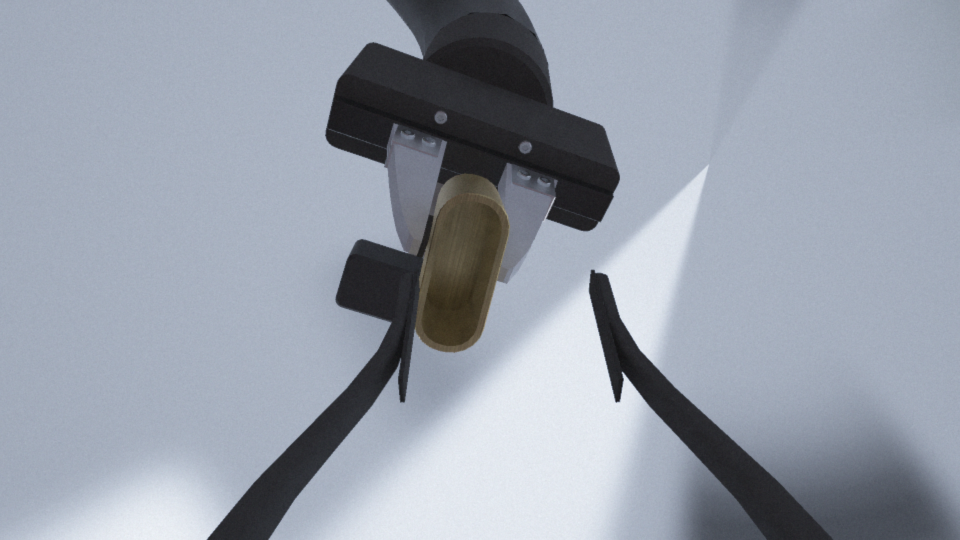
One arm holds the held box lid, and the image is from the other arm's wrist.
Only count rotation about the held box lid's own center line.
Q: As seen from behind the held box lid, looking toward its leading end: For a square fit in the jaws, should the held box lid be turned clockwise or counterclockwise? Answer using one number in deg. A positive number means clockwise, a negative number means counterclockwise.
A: -6
